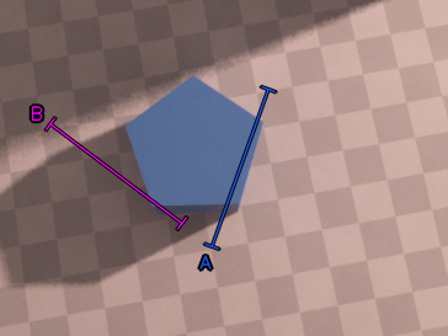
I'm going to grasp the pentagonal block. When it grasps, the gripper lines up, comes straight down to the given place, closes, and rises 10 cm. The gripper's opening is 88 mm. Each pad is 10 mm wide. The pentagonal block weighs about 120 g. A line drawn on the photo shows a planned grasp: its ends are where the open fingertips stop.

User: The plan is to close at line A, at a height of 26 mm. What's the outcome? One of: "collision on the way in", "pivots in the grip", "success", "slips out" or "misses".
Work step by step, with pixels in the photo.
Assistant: Open fingertips: (211, 246) and (268, 89)
Way in: clear.
The fingers overlap it by 13 mm from their tips.
Width at the pads: 51 mm
Once gripped, the pads press on it about 20° from head-on.
Weight: about 120 g
Center of mass: (195, 152), 27 mm horizontally from the middle of where it's gripped
The pads can hold that.
Answer: success
